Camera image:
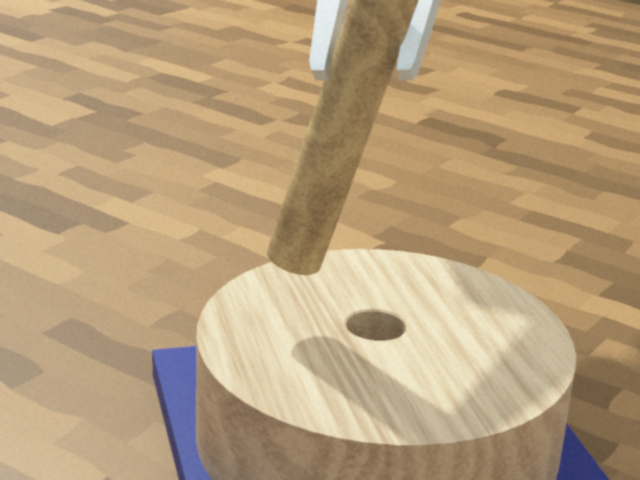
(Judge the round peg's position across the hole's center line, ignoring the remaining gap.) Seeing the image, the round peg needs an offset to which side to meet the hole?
The right

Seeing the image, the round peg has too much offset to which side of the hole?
The left

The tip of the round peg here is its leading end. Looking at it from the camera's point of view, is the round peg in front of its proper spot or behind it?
front

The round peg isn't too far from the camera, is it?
No, it isn't.

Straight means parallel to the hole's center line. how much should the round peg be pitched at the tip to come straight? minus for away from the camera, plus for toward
+4°

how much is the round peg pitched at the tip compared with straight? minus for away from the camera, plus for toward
-4°

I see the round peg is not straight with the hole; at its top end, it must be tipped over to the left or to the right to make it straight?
It must be tipped to the left.

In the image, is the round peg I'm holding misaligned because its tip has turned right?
No

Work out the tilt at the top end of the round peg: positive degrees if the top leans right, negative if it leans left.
+15°
